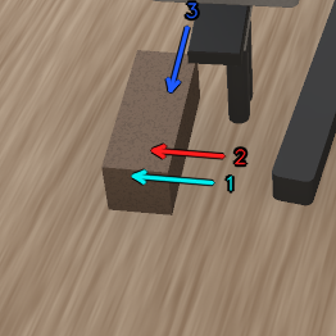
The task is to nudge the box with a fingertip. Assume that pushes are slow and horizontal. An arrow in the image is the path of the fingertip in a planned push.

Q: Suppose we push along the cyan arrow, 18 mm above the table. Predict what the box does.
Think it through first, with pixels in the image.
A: The push goes from (212, 182) to (134, 176).
In the image, it goes mostly left.
The center of mass is at (154, 129). Projected to the push's height, it's at (153, 122).
The push's line passes below the center of mass.
Pushing left, below the center of mass, turns it clockwise.
Answer: It slides, and turns clockwise by about 25° (seen from above).
